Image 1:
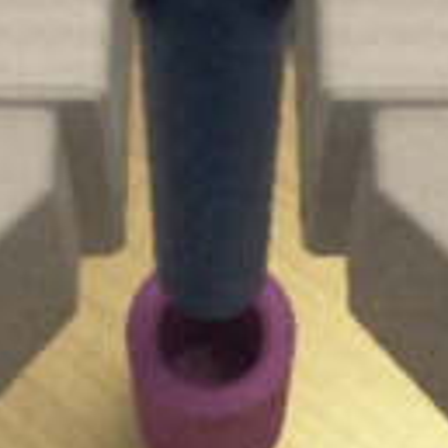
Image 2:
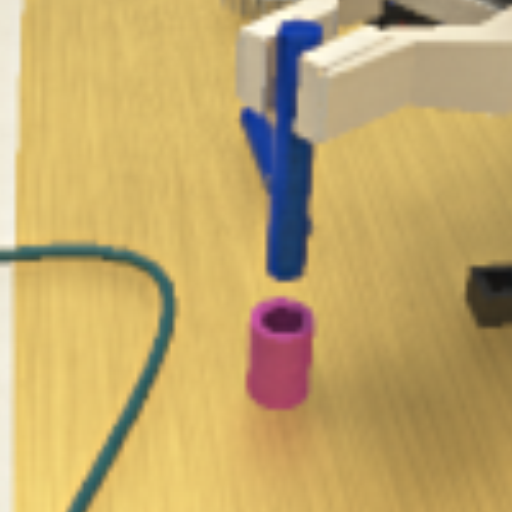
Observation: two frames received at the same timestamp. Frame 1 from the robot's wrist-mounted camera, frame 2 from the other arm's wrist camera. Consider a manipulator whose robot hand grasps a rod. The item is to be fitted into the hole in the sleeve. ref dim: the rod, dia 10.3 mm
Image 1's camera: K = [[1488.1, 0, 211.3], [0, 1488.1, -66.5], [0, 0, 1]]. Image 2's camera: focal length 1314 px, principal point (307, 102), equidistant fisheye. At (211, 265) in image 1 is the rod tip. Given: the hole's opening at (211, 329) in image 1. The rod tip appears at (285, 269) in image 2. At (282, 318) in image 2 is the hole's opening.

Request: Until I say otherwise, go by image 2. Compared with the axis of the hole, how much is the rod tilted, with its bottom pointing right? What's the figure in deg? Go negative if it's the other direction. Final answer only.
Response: 0
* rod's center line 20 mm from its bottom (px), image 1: (211, 168)
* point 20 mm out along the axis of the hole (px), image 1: (211, 252)
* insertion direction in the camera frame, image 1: [0.00, 0.56, 0.83]
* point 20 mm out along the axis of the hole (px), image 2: (286, 257)
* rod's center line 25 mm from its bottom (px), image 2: (290, 188)
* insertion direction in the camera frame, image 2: [-0.06, 0.86, 0.50]
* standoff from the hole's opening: 16.5 mm
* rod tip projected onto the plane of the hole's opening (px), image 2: (281, 318)
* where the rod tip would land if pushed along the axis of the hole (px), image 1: (211, 327)
